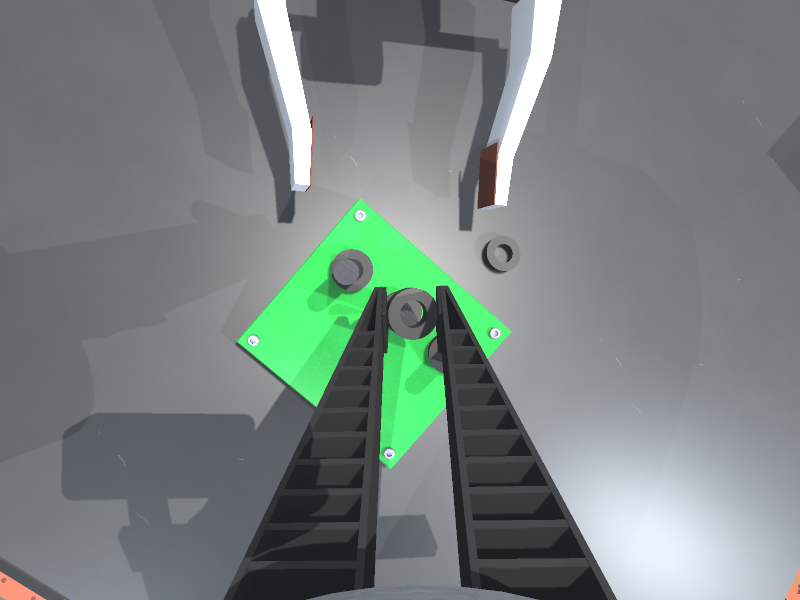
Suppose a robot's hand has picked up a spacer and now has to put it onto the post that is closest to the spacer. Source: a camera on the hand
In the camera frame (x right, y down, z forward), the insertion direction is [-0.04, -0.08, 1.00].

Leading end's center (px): (409,312)
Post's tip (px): (405,323)
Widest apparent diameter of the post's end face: 25 px
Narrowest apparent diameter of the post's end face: 25 px
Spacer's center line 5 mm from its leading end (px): (413,314)
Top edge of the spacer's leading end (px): (409,287)
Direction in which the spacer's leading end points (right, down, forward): [-0.23, -0.07, 0.97]
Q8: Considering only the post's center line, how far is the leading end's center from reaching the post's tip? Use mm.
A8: Can't tell exactly when looking along the axis: about 0 to 7 mm. A side view would help.
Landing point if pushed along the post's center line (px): (409,312)
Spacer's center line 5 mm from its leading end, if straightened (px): (410,314)
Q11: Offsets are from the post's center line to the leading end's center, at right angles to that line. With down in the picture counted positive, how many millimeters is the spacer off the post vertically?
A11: -3.9 mm
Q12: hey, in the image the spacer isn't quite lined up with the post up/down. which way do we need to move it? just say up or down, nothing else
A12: down
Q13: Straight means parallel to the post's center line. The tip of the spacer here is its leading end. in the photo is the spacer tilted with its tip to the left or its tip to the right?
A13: left
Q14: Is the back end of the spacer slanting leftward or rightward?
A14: It slants rightward.
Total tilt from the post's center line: 11°
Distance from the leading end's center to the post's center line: 4.2 mm
